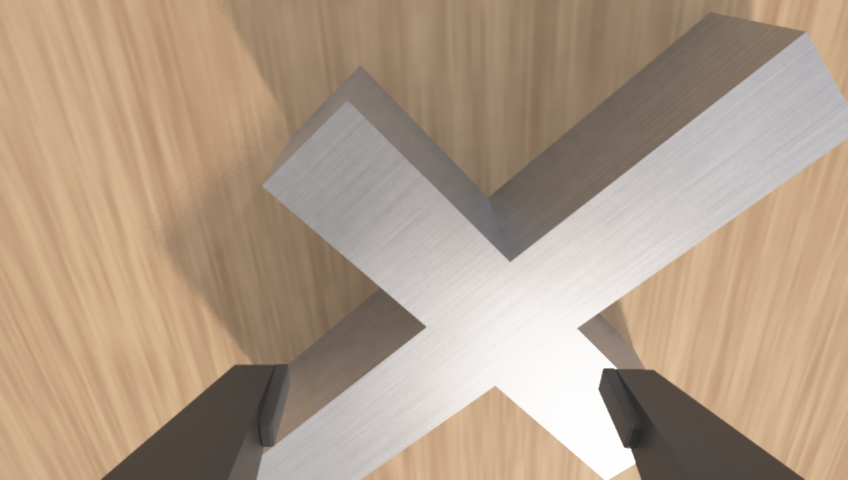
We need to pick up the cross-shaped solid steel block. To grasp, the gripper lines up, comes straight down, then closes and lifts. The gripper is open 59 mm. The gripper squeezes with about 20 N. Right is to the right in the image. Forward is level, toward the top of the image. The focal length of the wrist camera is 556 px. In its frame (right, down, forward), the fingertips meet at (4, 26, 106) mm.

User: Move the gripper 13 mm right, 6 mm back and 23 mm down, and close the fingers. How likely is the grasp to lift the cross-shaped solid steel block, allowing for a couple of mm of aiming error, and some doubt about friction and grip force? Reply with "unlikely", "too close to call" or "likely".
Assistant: too close to call

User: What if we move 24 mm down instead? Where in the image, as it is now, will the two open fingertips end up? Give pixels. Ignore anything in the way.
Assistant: (309, 301) and (566, 306)

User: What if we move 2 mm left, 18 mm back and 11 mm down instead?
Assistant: (300, 402) and (564, 405)

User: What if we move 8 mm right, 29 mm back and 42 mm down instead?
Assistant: (358, 351) and (566, 354)
